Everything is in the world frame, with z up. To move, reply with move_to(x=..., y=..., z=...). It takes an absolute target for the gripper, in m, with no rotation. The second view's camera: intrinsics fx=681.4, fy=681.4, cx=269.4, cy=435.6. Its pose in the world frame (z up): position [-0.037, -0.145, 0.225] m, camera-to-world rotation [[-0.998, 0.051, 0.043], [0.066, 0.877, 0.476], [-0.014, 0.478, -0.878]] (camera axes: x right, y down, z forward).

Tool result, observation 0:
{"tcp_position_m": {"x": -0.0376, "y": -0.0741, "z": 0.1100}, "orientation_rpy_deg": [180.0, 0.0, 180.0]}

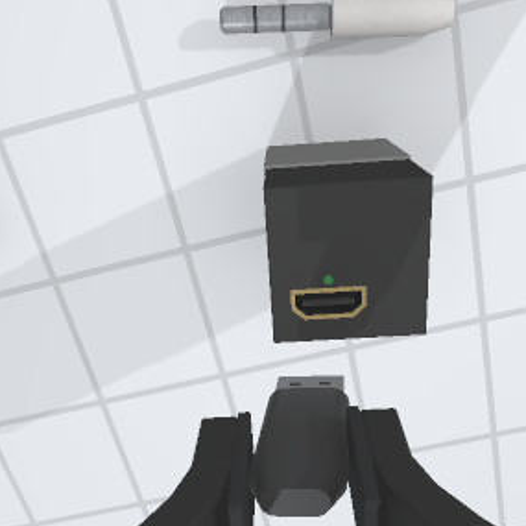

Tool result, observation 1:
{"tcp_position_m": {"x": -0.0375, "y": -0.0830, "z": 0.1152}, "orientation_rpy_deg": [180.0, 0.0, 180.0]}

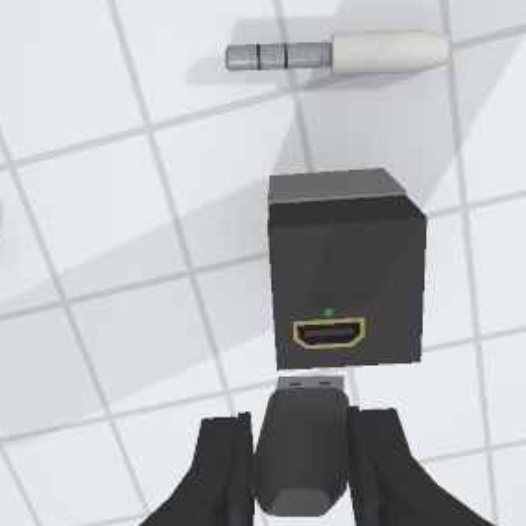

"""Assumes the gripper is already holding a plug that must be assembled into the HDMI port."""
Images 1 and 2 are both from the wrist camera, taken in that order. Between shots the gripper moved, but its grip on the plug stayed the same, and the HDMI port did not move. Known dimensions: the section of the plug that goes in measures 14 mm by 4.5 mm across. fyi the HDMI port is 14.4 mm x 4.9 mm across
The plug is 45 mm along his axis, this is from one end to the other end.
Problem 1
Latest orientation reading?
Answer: [180.0, 0.0, 180.0]
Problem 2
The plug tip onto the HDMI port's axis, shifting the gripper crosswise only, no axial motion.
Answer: move_to(x=-0.0423, y=-0.0891, z=0.1152)
